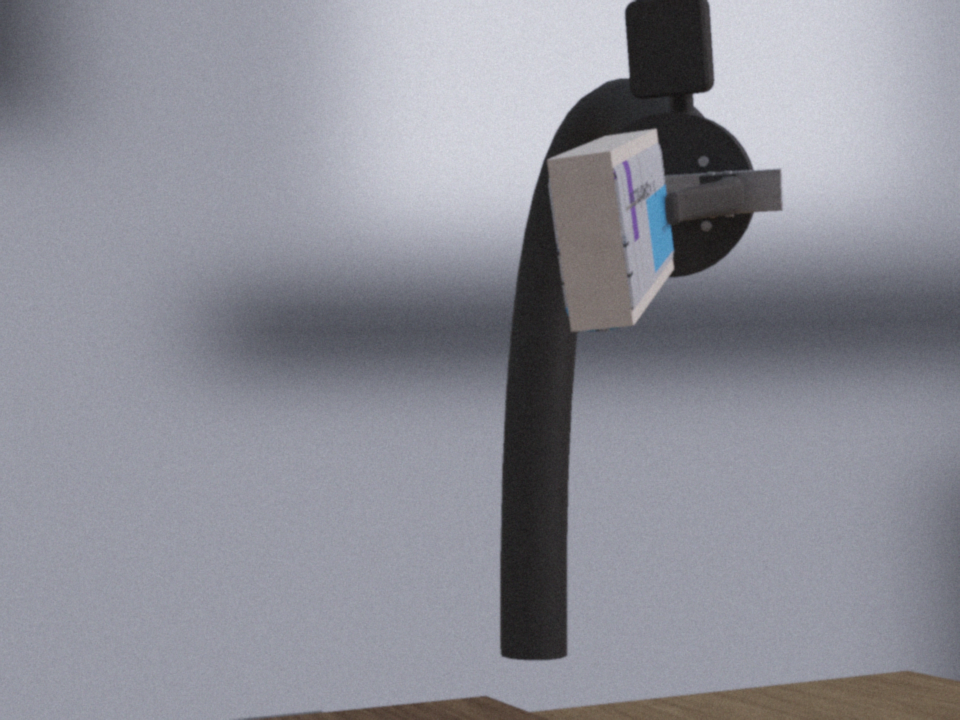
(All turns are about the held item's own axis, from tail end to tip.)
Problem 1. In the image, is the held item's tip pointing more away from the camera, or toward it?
toward
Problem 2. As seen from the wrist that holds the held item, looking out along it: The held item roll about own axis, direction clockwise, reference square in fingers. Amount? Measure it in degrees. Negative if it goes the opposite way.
4
